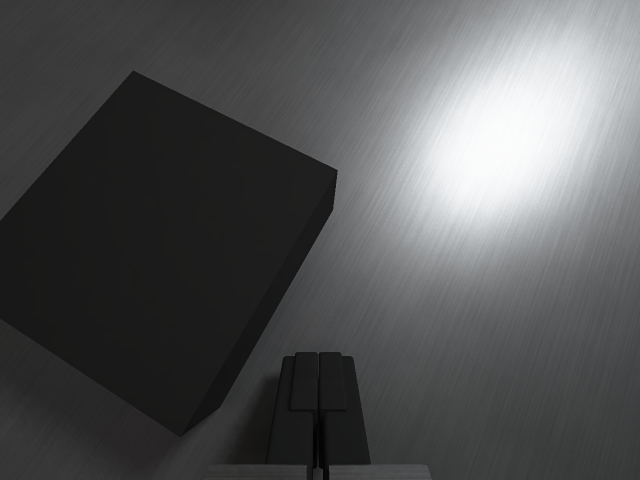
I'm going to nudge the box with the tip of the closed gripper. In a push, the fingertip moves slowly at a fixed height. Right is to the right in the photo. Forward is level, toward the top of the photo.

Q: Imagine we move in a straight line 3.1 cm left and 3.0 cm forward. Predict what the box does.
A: It slides along with almost no turn.

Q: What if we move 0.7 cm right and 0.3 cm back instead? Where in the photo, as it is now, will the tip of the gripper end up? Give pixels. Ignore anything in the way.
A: (337, 389)
